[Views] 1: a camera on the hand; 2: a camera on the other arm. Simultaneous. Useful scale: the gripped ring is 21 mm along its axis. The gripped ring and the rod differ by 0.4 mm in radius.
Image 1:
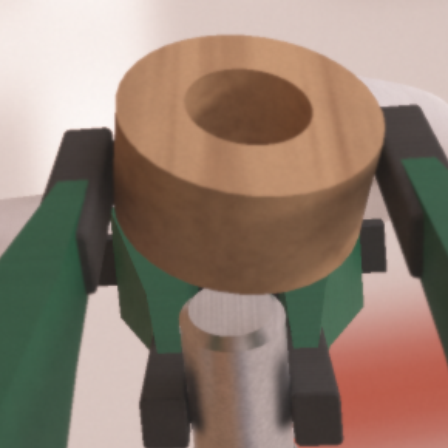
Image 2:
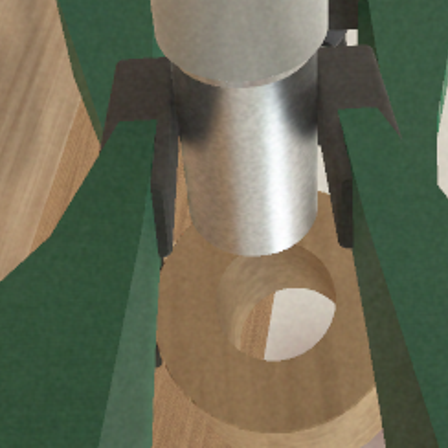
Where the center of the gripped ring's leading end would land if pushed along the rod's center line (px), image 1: [244, 307]
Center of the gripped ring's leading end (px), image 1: [235, 199]
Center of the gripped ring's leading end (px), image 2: [274, 299]
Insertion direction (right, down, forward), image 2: [-0.10, -0.79, -0.61]
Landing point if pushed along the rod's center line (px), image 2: [270, 210]
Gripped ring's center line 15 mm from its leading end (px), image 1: [244, 134]
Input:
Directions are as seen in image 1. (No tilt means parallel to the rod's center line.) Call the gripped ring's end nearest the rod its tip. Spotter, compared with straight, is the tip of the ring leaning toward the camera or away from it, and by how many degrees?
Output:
Away from the camera, 13°
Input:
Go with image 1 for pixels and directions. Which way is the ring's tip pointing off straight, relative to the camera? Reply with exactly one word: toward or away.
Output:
away
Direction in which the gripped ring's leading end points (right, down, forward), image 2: [-0.26, -0.61, -0.75]
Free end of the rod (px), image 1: [230, 307]
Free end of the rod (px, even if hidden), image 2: [253, 211]
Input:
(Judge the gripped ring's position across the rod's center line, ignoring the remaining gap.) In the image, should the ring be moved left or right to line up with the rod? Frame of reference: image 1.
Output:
Left
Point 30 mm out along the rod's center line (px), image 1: [218, 169]
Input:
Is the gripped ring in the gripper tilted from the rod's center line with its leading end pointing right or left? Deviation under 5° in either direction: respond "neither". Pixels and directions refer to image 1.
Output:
Left
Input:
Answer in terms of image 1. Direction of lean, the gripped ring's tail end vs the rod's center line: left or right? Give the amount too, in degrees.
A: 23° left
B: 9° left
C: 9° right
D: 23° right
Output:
C
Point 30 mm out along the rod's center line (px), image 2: [261, 320]
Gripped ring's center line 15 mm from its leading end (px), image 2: [288, 329]
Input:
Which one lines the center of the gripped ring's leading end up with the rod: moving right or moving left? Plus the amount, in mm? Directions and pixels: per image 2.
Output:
3 mm left
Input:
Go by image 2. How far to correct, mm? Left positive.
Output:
3 mm
